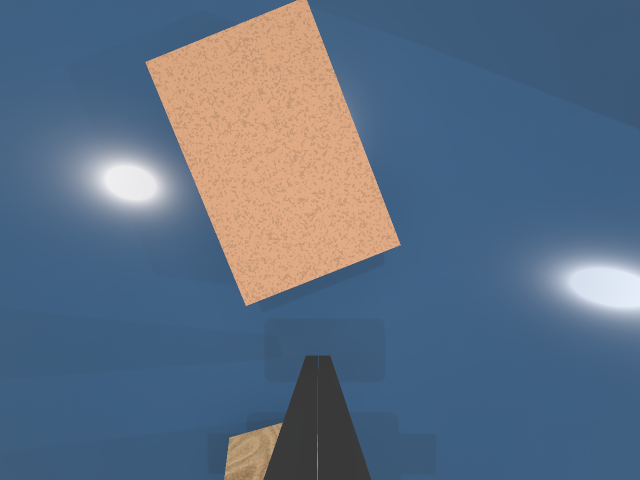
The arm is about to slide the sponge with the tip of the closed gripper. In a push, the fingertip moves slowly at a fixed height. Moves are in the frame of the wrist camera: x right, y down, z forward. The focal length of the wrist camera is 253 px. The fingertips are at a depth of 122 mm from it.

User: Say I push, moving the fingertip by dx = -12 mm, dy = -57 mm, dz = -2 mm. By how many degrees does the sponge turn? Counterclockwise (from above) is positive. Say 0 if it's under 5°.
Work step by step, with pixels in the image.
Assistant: The push goes from (318, 365) to (293, 247).
In the image, it goes mostly up.
The center of mass is at (280, 164).
The push's line passes through the center of mass.
Pushing up, through the center of mass, slides it with almost no turn.
Answer: 0
